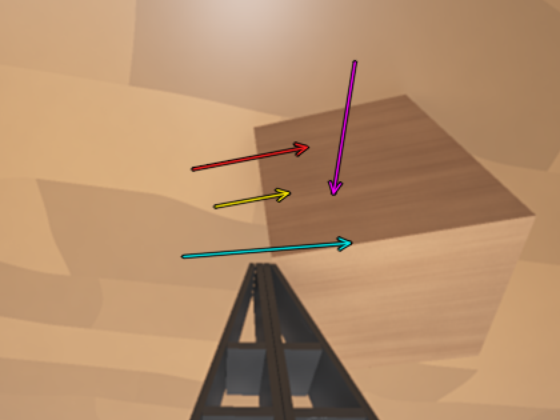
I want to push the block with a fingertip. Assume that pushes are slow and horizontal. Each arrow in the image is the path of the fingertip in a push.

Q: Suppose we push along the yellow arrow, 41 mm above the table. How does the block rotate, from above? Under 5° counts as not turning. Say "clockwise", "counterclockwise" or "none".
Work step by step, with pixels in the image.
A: The push goes from [215, 206] to [288, 193].
In the image, it goes mostly right.
The center of mass is at [352, 228]. Projected to the push's height, it's at [355, 234].
The push's line passes above the center of mass.
Pushing right, above the center of mass, turns it clockwise.
Answer: clockwise
